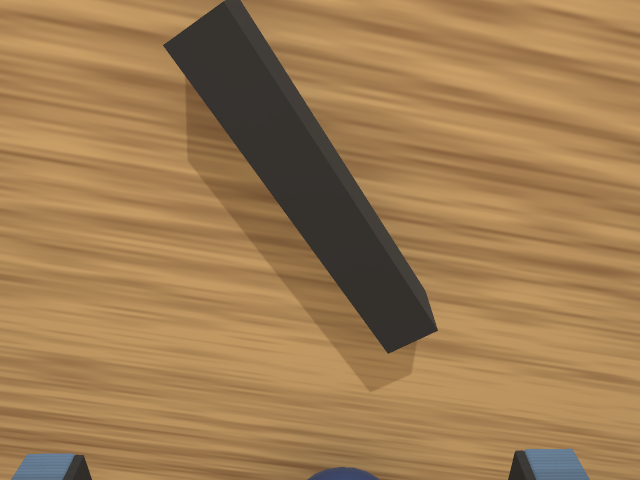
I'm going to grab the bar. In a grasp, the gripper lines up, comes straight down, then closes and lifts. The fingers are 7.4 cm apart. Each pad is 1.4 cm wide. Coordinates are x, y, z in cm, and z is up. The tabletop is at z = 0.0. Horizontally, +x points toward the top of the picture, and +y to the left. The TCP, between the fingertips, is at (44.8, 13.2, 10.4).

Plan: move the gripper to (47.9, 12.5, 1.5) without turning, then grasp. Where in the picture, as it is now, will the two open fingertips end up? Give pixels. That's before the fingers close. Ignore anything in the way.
(205, 153) and (453, 149)

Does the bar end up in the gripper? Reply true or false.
true
